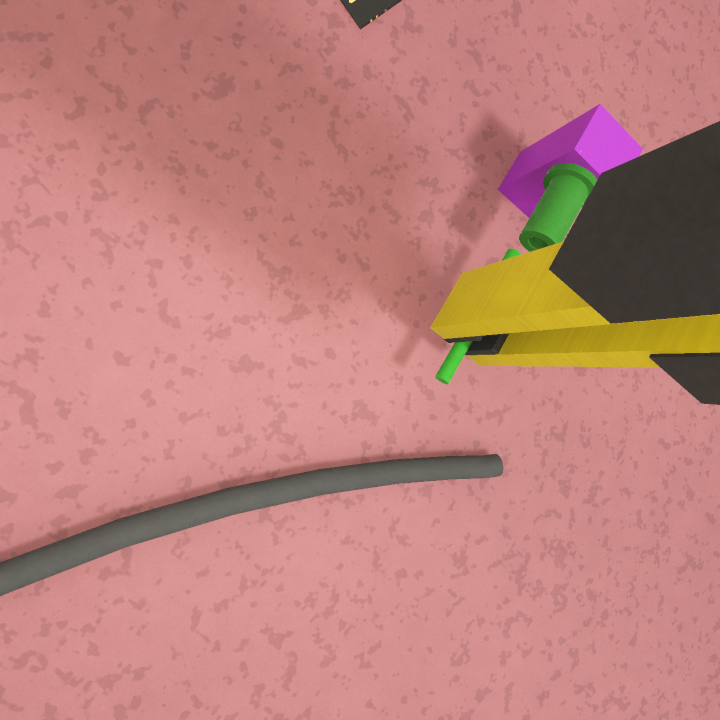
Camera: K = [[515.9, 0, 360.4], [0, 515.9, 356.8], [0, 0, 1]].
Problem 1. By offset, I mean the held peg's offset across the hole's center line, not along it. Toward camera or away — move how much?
7.4 mm toward the camera.
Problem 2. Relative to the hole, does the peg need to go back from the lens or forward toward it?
Forward toward the lens, 7.4 mm.
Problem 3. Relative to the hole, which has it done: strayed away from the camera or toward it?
away
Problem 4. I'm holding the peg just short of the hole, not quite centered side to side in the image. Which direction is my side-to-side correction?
Rightward.
